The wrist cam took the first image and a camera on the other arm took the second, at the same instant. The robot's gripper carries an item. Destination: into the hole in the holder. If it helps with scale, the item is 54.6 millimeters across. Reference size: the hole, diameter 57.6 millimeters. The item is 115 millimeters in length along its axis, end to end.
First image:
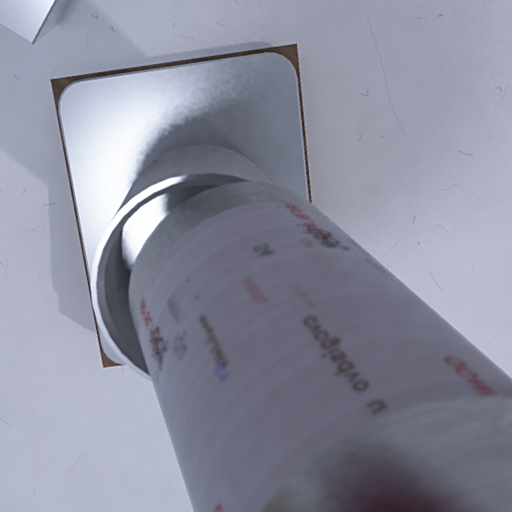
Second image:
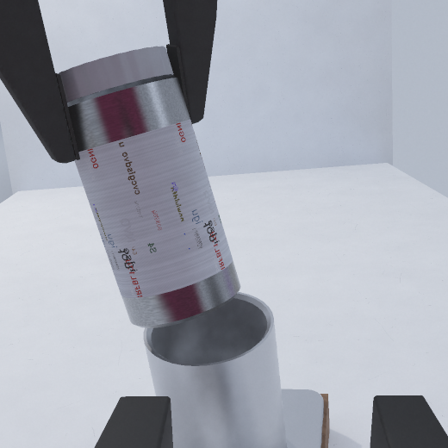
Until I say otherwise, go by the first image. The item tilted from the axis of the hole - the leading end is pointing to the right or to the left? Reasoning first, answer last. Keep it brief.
Leading end at [234, 281]
50 mm back along its center line: [316, 407]
If it were straight, that would be at [253, 364]
The difference has a component of 58.7 px to the right
At about 5.55 px/mm, that's 58.7 / 5.55 = 10.6 mm
Its rear end leans asin(10.6 / 50) = 12° that way, so its leading end points to the left
So: Left
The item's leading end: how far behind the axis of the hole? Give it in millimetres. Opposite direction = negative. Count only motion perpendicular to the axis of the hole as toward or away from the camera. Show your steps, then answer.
The first image: leading end at [234, 281], hole at [206, 289]
The second image: leading end at [186, 305], hole at [208, 325]
Let g be the gap along the axis, d the offset away from the first image's camera, and s the offset to the right in the first image
s ≈ 7.5 mm
In the first image it looks -1.3 mm out along the axis: 0.3 g + 0.95 d - 0.07 s = -1.3
In the second image it looks 10.8 mm out along the axis: 0.83 g + 0.53 d + 0.15 s = 10.8
Solving: g = 15.3 mm, d = -5.6 mm
So: -5.6
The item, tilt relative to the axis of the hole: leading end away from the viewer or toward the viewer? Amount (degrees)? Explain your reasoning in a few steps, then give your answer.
Leading end at [234, 281]
50 mm back along its center line: [316, 407]
If it were straight, that would be at [253, 364]
The difference has a component of 58.0 px away from the viewer
At about 5.06 px/mm, that's 58.0 / 5.06 = 11.5 mm
Its rear end leans asin(11.5 / 50) = 13° that way, so its leading end points toward the viewer
So: 13 degrees toward
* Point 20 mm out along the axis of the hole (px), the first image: [208, 313]
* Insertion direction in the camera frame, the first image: [0.01, -0.24, 0.97]
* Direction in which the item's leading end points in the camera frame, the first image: [-0.24, -0.42, 0.88]
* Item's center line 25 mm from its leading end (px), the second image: [170, 256]
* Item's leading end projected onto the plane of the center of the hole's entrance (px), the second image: [191, 332]
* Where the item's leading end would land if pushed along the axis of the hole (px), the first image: [230, 265]
